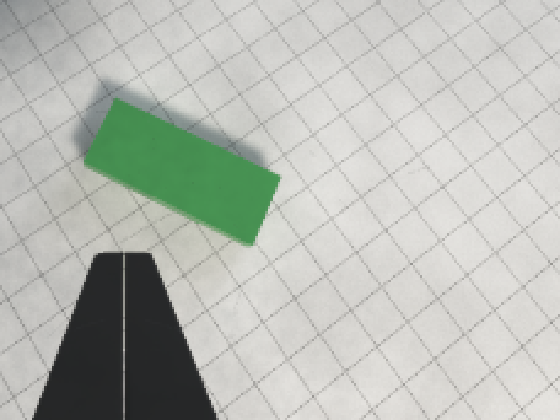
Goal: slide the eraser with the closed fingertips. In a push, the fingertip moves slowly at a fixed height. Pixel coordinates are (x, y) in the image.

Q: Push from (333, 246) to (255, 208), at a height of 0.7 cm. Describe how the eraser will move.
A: It slides along with almost no turn.
